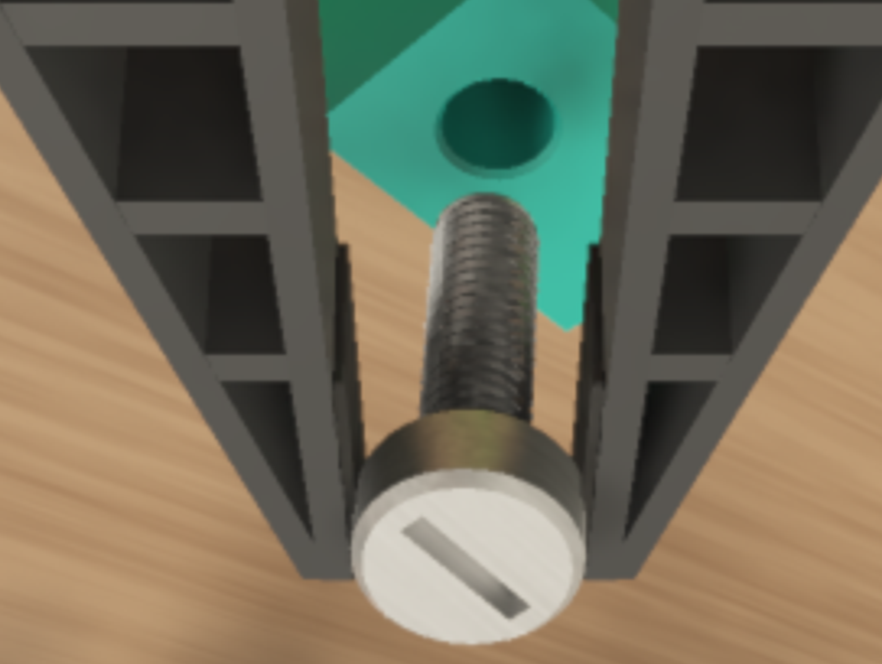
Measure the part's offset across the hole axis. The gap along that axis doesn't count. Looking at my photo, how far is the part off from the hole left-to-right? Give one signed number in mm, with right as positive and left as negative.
-1.2 mm

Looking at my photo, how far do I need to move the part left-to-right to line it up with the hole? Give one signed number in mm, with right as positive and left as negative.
+1.2 mm

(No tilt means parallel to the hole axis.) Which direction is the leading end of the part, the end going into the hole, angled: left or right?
right

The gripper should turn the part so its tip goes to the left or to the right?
So the tip goes to the left.

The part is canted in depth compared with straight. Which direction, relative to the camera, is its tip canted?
Away from the camera

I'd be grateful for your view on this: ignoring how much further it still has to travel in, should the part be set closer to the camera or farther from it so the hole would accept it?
closer
